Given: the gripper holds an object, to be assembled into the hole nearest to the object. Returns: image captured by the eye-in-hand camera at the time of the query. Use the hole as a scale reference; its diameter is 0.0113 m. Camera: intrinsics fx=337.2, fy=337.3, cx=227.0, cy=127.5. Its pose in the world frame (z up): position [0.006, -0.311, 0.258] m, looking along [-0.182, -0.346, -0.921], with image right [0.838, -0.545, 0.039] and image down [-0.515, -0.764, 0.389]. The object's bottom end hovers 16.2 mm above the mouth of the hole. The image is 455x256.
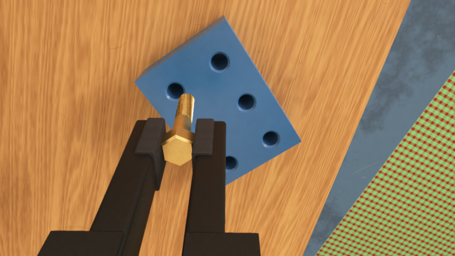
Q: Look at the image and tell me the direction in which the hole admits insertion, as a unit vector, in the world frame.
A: [0.00, 0.00, -1.00]

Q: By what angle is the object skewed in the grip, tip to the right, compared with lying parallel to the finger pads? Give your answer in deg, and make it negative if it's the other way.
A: -2

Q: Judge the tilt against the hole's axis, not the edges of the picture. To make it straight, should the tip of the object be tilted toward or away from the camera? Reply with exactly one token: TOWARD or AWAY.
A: AWAY

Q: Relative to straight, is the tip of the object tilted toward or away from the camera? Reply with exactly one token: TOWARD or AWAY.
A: TOWARD

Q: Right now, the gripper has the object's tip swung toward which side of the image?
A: Left

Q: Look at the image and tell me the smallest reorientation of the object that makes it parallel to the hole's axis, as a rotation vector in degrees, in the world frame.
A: [-5, 3, 0]

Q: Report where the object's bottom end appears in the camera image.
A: [186, 100]

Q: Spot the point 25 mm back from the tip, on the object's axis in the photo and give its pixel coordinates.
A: [183, 118]

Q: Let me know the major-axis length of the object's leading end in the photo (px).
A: 15

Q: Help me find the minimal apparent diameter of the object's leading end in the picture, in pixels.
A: 14

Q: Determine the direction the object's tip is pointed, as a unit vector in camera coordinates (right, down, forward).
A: [-0.04, -0.48, 0.88]

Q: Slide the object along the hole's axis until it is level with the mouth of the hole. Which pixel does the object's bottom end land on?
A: [188, 92]
